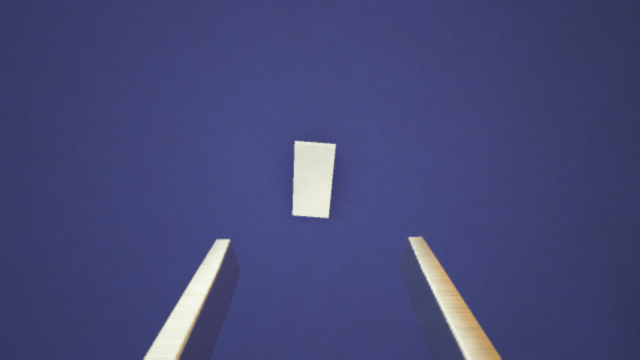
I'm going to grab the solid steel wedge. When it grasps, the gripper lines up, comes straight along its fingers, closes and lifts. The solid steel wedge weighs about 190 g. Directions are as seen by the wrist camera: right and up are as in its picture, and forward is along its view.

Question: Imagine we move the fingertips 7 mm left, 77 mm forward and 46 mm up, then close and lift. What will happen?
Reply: It's held firmly, and lifts cleanly.
